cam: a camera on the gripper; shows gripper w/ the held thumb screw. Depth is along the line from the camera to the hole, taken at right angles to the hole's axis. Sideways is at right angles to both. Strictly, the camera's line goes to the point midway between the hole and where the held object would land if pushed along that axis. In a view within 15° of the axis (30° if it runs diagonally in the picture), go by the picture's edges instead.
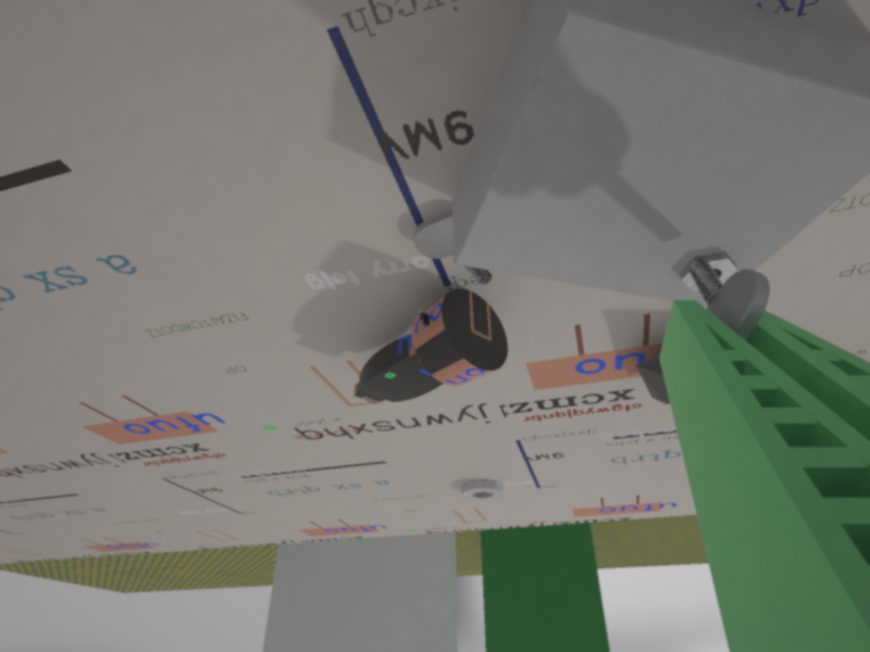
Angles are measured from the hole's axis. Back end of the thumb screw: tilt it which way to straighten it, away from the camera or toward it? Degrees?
Away from the camera, 26°
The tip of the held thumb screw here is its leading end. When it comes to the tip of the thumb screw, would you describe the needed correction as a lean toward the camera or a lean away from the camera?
Toward
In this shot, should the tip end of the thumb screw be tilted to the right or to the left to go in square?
It should be tilted to the right.
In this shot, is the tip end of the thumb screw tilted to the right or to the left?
It's tilted to the left.
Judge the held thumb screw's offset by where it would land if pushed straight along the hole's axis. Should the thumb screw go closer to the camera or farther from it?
Farther
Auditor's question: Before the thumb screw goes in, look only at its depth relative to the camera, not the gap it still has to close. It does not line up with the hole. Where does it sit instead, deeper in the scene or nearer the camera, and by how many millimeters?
Nearer the camera, 7.8 mm
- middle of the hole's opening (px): [709, 275]
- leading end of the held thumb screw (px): [698, 266]
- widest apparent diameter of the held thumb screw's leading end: 22 px
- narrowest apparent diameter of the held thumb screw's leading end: 18 px
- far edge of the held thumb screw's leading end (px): [702, 274]
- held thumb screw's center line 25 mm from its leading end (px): [736, 331]
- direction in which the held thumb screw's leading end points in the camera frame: [0.17, -0.51, 0.84]
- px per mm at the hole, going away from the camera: 2.7
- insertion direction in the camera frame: [0.00, -0.83, 0.55]
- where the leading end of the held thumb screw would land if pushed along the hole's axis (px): [695, 257]
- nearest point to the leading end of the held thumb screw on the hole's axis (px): [713, 284]
